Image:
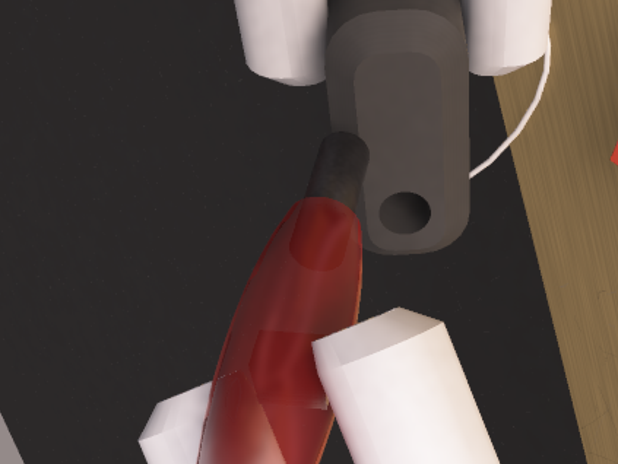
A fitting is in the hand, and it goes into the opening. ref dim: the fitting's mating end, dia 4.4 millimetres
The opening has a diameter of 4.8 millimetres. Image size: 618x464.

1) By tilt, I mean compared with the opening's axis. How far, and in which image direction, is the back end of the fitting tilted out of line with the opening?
9.8° to the left

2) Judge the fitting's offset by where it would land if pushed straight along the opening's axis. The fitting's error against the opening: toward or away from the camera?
Toward

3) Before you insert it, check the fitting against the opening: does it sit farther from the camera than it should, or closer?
Closer

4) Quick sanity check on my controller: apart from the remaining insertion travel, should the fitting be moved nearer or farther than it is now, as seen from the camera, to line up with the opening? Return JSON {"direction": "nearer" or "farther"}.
{"direction": "farther"}

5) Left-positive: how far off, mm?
5.2 mm

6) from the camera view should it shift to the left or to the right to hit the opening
to the right

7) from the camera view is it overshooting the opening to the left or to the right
to the left

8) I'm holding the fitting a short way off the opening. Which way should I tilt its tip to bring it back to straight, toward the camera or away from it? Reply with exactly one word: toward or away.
away

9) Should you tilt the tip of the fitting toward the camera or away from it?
away
